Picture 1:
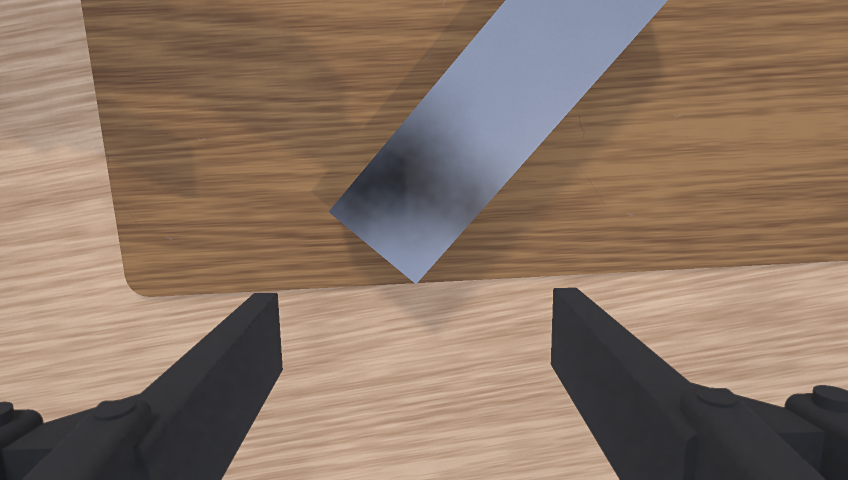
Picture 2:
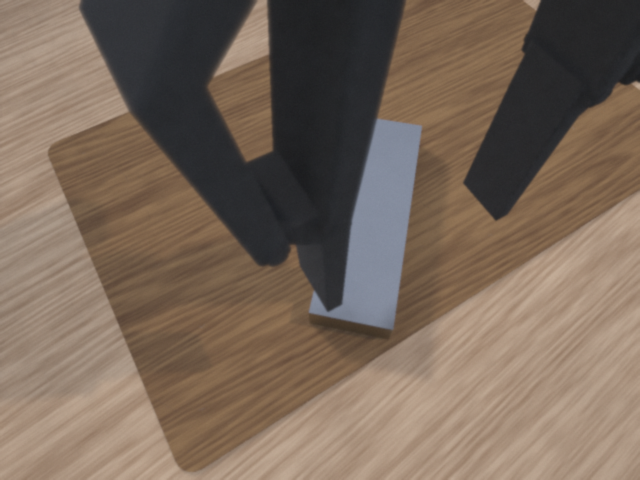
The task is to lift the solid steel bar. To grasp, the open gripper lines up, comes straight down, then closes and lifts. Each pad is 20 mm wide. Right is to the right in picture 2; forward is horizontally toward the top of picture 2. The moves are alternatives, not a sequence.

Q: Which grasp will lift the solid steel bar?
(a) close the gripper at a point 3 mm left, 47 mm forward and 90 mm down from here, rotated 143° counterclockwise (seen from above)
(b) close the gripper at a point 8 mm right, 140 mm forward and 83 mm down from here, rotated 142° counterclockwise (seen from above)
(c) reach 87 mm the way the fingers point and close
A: (a)

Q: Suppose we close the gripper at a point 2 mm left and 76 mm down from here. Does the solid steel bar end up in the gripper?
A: No.

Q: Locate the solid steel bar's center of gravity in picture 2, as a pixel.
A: [370, 216]

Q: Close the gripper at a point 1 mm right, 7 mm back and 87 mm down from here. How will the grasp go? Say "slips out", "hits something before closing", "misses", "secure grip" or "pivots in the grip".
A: slips out

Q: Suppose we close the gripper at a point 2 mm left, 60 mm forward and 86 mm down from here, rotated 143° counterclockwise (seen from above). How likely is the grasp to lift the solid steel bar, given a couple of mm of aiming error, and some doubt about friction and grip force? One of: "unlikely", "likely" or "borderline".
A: likely

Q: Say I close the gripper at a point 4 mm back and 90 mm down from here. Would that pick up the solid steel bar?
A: No.
